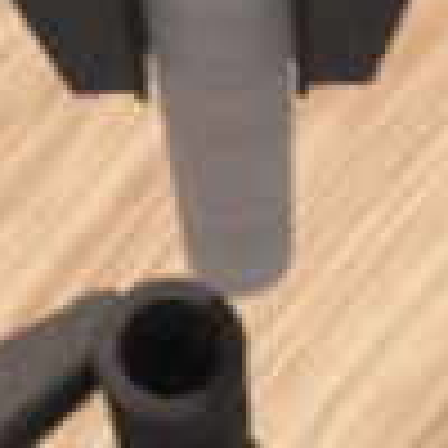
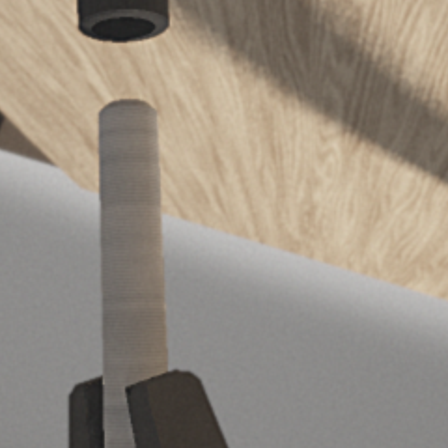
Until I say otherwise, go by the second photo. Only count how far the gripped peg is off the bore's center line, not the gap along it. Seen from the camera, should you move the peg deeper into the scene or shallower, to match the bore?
Shallower
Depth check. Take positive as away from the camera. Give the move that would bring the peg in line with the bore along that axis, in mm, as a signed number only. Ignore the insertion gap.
-9.2
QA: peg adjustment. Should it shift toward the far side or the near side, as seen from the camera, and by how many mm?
Near side, 9.2 mm
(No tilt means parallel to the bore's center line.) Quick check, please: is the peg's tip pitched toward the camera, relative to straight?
No
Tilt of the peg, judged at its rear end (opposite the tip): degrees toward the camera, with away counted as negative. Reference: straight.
2°
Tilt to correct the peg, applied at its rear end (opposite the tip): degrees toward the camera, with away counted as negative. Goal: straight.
-2°
